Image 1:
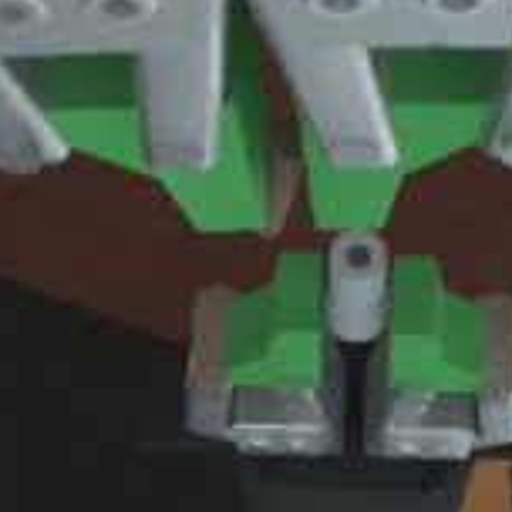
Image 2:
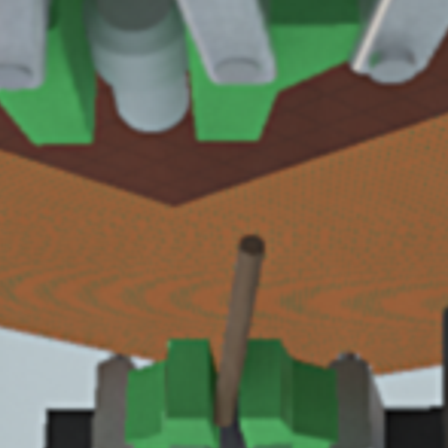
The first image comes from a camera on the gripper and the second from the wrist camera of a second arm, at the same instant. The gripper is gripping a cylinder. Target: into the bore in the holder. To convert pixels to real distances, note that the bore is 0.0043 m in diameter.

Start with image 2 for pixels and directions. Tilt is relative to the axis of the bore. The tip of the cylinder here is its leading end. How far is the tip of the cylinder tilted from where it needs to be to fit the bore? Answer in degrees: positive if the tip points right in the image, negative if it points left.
+8°
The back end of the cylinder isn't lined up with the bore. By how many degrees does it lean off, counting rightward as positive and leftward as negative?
-8°
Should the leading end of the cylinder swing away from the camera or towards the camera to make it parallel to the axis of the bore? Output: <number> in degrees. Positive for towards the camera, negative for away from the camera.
+19
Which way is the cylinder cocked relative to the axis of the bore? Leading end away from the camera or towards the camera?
Away
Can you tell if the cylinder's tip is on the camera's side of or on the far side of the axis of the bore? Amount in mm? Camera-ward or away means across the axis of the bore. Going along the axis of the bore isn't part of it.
11.2 mm to the camera's side
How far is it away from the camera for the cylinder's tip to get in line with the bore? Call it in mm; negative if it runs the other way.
+11.2
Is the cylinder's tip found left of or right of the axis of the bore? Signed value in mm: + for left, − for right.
-11.4
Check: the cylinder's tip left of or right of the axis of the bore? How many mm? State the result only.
11.4 mm right
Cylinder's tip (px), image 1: (268, 223)
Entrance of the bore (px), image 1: (358, 254)
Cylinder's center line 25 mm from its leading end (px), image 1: (277, 189)
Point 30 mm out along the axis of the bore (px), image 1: (360, 157)
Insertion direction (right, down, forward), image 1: [-0.08, 0.42, 0.90]
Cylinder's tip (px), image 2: (252, 244)
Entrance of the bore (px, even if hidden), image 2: (153, 98)
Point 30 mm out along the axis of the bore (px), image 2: (169, 187)
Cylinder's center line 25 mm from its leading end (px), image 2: (236, 338)
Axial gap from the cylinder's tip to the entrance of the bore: 28.1 mm
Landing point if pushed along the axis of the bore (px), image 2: (251, 169)
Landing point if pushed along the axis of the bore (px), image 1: (277, 307)
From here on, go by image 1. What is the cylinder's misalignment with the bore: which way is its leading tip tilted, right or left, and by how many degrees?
Left, 5 degrees
